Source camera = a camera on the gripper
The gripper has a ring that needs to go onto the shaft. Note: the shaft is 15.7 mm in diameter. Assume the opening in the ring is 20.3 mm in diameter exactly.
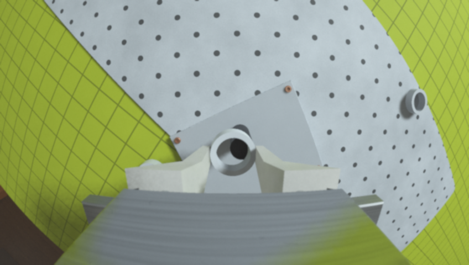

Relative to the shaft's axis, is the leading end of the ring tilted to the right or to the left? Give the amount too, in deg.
left, 4°
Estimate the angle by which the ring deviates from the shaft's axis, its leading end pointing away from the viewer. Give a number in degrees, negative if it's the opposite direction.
1
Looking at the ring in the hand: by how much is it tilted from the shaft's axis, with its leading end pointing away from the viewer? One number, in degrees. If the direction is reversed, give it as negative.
1
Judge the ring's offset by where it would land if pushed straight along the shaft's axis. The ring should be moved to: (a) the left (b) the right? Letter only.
b
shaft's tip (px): [242, 148]
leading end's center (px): [232, 149]
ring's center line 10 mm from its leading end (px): [233, 154]
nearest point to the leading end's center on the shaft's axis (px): [242, 149]
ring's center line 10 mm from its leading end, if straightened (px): [232, 154]
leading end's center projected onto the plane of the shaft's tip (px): [232, 148]
